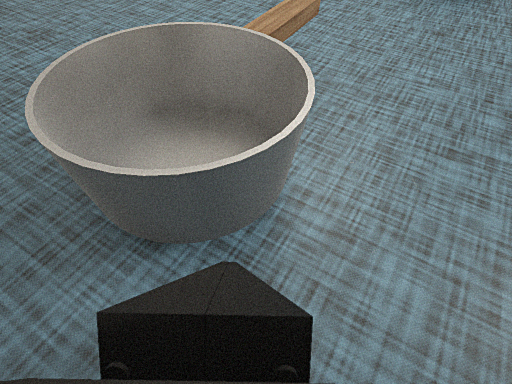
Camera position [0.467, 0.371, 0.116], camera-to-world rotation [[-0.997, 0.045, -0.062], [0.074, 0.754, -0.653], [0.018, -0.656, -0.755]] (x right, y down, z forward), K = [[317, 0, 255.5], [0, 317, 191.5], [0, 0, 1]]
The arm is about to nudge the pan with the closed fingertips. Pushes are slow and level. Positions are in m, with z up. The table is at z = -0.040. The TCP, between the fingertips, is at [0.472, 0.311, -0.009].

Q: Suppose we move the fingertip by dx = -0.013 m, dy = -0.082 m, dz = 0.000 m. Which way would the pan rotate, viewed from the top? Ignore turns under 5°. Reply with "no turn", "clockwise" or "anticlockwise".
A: anticlockwise

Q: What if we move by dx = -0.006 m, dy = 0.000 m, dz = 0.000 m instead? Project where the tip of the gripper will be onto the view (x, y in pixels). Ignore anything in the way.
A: [241, 278]
